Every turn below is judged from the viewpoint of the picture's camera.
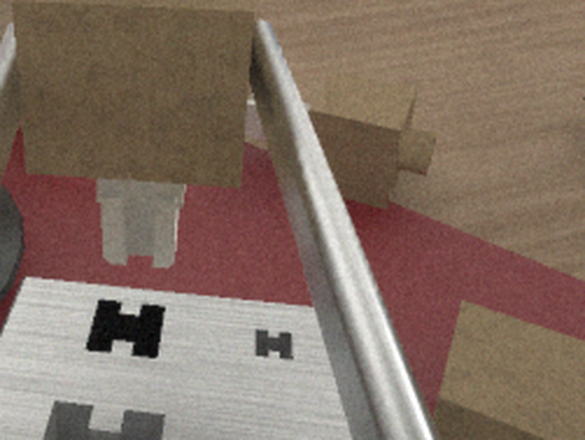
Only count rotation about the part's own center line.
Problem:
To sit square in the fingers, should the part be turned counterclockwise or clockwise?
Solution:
counterclockwise
